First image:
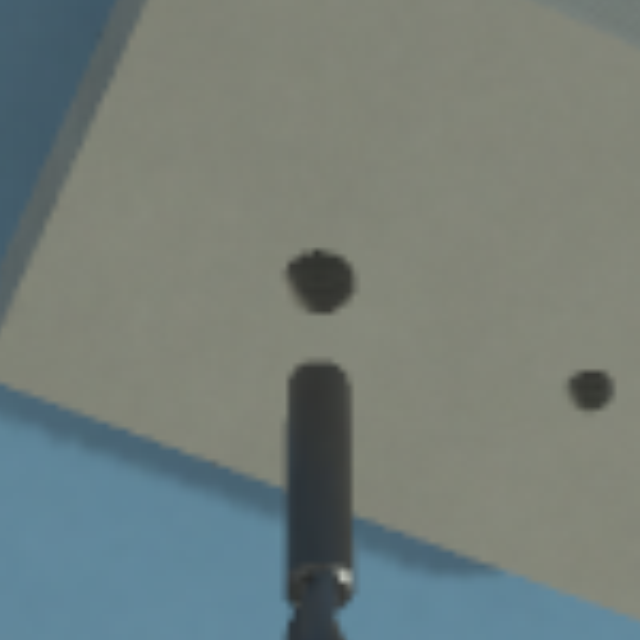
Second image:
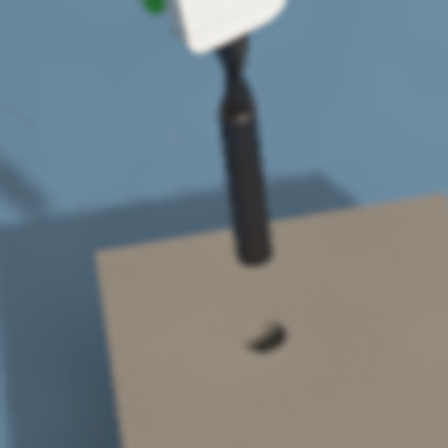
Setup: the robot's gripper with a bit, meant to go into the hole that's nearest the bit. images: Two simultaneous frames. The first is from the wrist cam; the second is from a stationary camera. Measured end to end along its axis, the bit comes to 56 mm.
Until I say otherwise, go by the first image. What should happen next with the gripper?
It's lined up and straight, so push it straight in.
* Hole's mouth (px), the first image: (318, 282)
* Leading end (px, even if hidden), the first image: (318, 383)
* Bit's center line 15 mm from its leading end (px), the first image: (318, 503)
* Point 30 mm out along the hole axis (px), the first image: (318, 509)
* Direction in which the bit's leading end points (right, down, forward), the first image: [0.00, -0.65, 0.76]
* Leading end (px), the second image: (254, 256)
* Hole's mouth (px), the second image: (264, 336)
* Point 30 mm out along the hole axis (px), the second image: (243, 165)
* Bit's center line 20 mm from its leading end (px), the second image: (240, 138)
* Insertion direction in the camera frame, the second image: [0.07, 0.82, 0.57]
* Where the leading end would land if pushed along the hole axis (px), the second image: (264, 336)
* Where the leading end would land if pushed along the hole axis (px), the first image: (318, 282)
